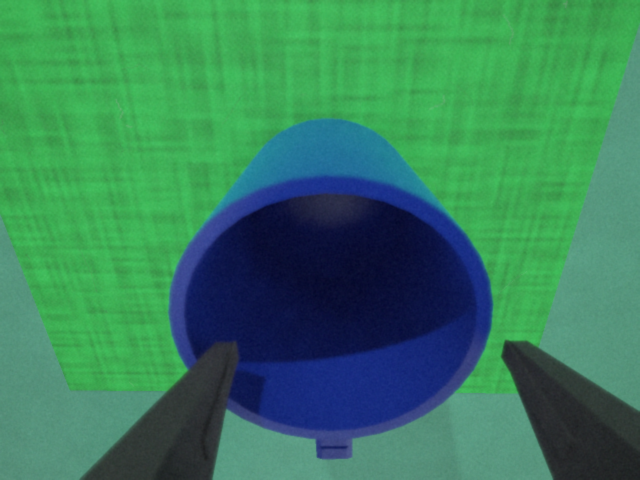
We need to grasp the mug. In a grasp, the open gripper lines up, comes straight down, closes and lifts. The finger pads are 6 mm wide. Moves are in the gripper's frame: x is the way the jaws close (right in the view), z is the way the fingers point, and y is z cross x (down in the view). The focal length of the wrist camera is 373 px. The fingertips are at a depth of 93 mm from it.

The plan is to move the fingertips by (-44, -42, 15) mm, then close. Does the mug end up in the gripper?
No

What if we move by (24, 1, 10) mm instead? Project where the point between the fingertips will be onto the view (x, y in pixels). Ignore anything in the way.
(453, 326)

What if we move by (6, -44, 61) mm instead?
(372, 128)

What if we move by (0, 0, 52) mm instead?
(354, 253)
